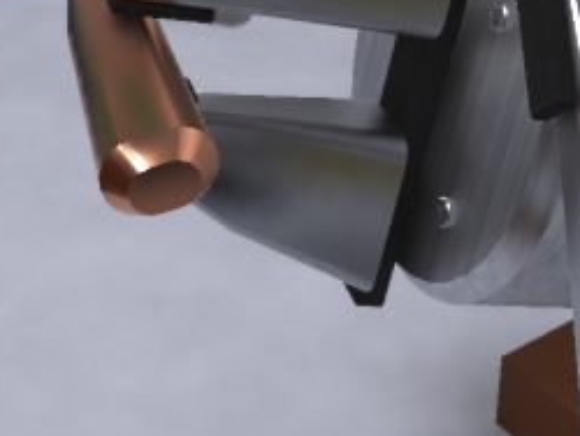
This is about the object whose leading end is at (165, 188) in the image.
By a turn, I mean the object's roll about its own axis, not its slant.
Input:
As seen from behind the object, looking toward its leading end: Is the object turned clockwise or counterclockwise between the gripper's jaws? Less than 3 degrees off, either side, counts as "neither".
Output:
Clockwise

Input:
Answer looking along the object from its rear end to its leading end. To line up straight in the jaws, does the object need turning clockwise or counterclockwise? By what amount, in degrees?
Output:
Counterclockwise, 23.6 degrees

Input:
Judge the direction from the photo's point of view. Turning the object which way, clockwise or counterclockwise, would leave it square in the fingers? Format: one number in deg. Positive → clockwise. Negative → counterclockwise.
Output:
23.6

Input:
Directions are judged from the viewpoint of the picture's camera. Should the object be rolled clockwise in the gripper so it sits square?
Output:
Yes
